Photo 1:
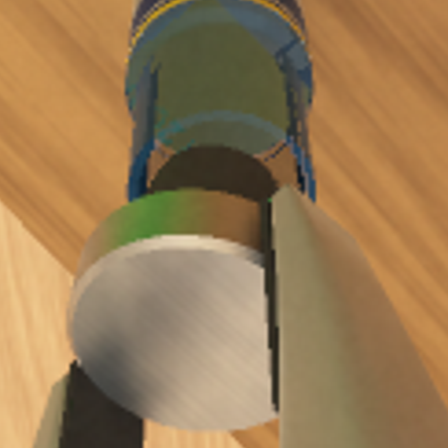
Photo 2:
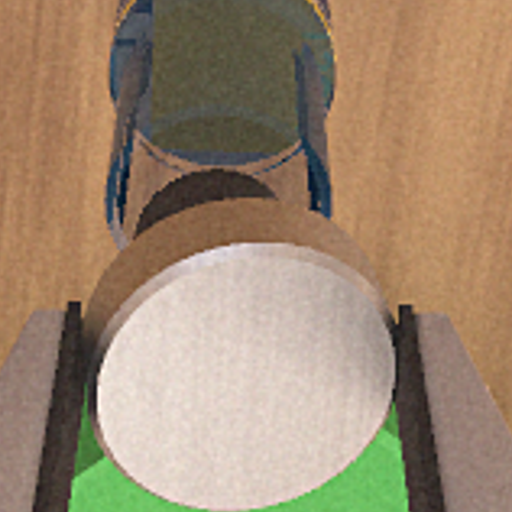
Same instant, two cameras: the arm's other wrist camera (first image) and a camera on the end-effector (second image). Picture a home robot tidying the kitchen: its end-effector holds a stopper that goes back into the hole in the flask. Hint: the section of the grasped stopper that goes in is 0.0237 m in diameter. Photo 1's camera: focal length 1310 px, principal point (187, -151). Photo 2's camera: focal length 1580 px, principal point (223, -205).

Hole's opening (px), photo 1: (221, 194)
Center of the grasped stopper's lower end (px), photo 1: (216, 196)
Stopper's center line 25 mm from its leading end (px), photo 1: (197, 330)
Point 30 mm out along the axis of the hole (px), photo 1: (224, 331)
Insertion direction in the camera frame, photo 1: [0.01, -0.32, 0.95]
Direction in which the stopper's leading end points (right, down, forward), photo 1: [0.12, -0.44, 0.89]
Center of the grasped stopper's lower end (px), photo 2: (210, 236)
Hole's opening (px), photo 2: (218, 204)
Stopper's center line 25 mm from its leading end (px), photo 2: (244, 373)
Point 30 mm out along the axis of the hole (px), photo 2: (213, 370)
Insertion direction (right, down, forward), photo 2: [0.01, -0.32, 0.95]
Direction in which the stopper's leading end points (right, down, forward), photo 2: [-0.15, -0.31, 0.94]
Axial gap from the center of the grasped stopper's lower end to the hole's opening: 0.37 cm
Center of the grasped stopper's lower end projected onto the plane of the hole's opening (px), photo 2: (211, 219)
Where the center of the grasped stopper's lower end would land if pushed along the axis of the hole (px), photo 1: (216, 181)
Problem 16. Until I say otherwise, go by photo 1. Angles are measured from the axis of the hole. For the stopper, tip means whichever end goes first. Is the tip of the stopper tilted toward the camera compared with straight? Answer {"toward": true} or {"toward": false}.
{"toward": true}
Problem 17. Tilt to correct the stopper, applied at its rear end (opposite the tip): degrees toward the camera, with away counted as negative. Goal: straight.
7°
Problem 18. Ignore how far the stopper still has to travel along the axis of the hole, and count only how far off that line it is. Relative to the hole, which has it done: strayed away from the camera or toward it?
toward
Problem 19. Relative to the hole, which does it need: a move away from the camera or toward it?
away
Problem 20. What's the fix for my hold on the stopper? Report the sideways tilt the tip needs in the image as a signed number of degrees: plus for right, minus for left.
-6°
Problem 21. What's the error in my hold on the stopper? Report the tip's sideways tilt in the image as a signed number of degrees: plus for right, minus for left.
6°
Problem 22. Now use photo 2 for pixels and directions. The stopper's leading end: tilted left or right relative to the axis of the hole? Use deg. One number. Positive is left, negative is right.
+9
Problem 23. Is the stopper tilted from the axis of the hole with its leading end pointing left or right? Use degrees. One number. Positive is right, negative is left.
-9
